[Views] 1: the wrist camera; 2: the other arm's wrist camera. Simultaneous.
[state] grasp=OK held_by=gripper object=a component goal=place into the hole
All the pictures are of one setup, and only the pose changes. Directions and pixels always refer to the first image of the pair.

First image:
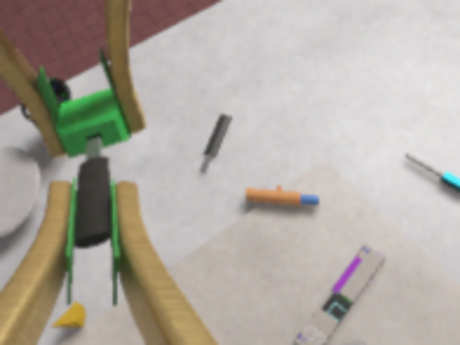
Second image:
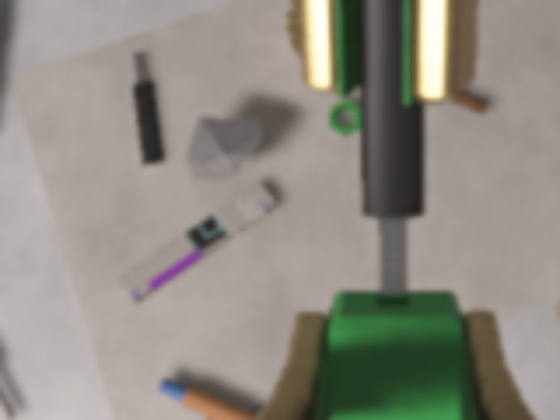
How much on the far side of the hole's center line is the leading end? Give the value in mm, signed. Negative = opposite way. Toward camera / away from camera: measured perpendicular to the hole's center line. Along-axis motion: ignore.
0.0
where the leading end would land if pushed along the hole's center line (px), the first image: [94, 138]

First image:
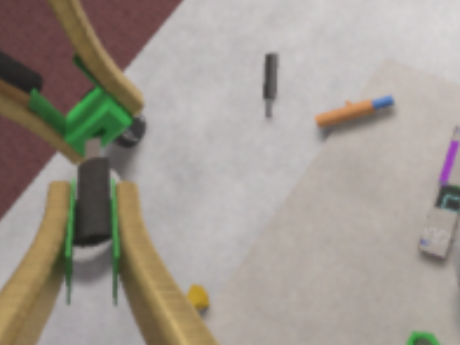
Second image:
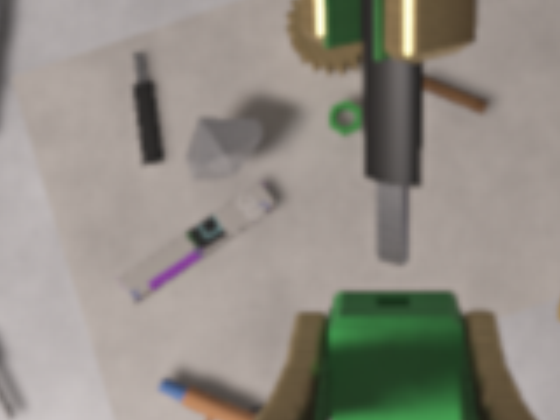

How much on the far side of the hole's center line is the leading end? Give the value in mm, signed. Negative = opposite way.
-2.4
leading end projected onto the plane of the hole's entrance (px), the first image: [94, 129]

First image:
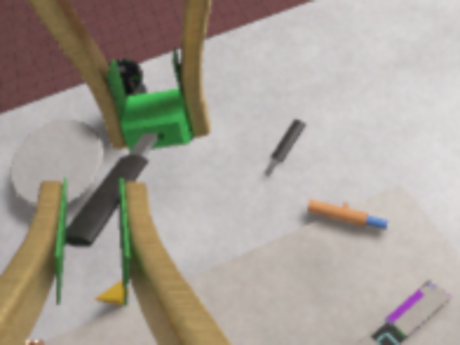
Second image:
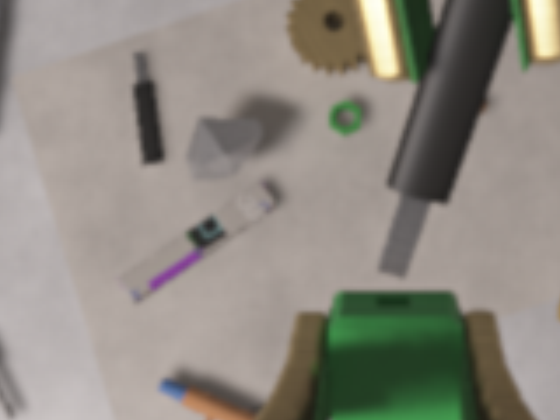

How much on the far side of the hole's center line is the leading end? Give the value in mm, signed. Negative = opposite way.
-5.9
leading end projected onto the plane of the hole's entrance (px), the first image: [153, 123]

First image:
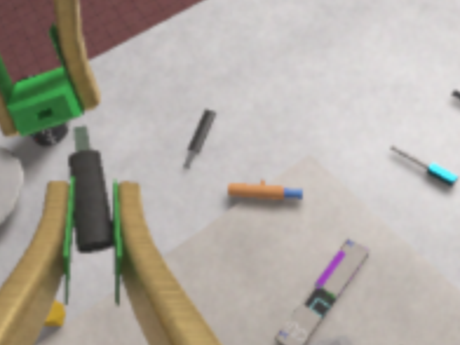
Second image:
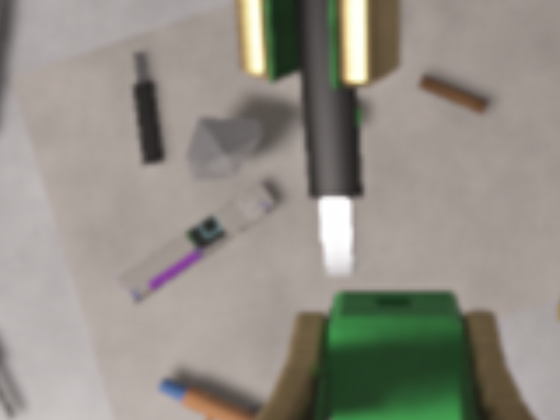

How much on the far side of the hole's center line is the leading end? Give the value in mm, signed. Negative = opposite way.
3.2
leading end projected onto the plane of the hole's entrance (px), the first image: [80, 128]

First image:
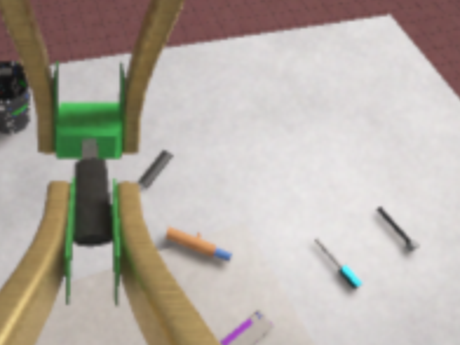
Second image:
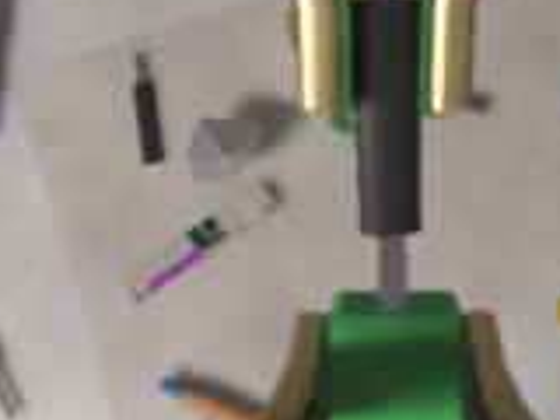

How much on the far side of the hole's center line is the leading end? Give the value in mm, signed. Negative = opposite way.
-2.9
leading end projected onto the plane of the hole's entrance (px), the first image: [89, 141]
